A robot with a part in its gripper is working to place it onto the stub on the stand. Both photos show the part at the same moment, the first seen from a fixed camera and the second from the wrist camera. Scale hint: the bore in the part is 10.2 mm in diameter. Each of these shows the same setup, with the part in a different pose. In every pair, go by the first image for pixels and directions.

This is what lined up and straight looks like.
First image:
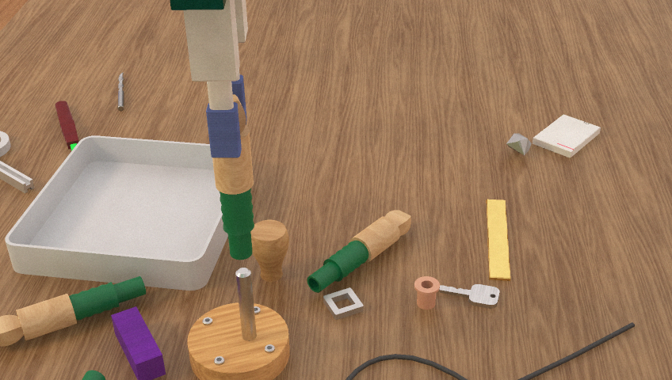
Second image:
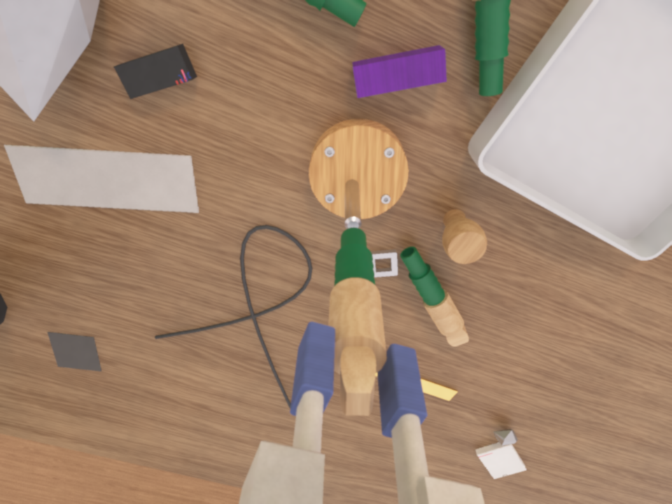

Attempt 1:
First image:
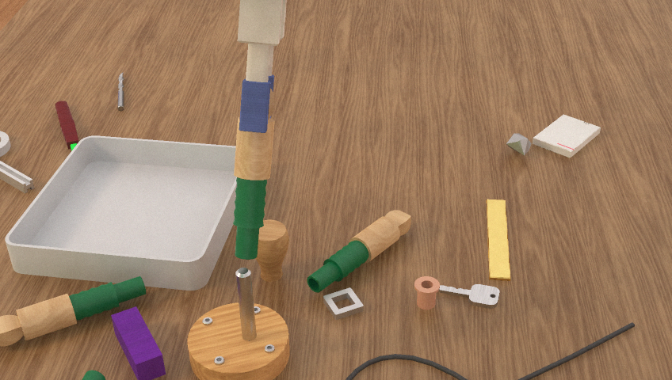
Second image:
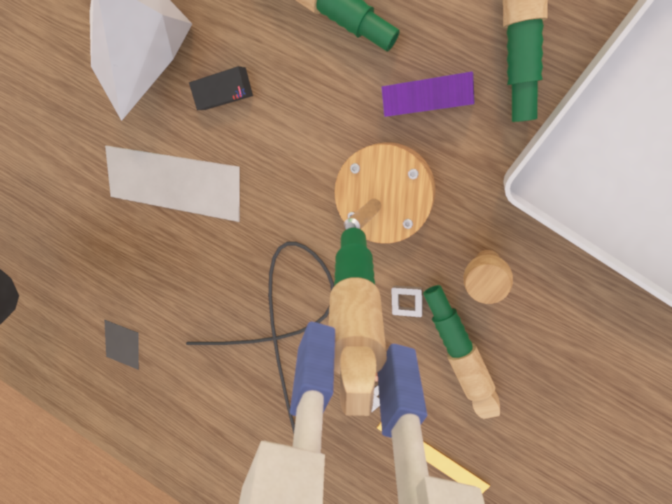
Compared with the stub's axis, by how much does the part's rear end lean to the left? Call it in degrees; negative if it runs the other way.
-9.2
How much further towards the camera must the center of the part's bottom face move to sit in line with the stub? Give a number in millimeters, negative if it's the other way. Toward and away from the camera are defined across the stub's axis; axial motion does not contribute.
4.4
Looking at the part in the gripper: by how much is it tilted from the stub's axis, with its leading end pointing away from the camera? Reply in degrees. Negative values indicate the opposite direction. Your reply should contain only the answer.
-19.6
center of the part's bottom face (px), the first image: [246, 256]
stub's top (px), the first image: [243, 270]
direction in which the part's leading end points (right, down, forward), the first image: [-0.10, 0.97, 0.24]
